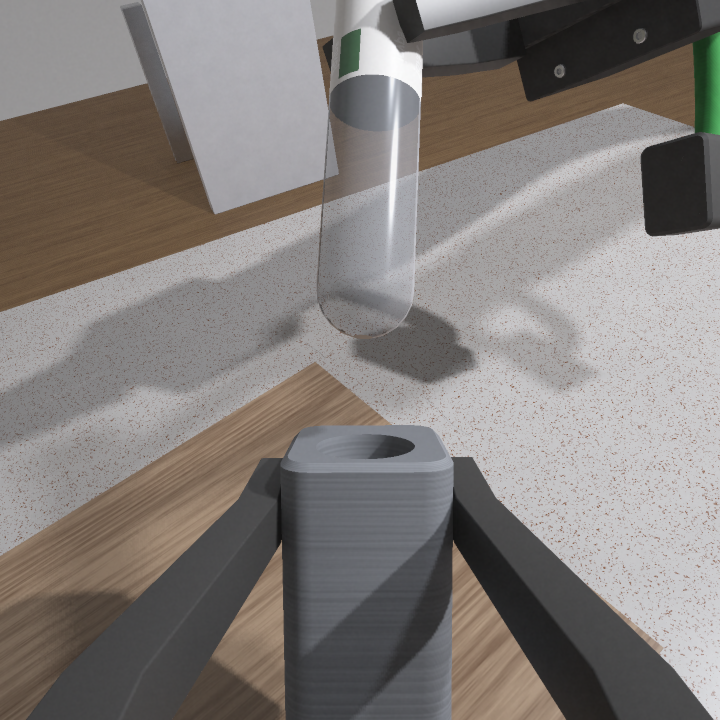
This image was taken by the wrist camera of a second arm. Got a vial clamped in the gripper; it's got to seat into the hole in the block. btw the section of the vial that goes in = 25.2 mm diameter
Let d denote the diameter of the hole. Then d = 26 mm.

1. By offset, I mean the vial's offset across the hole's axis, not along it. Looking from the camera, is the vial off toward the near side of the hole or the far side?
Near side
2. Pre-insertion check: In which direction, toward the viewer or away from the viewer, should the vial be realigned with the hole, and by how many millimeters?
Away from the viewer, 3 mm
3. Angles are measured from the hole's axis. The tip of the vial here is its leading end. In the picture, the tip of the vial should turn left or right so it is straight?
right
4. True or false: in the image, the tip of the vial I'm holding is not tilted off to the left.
False
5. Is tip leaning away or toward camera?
toward
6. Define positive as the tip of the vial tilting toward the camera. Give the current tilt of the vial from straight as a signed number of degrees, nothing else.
16
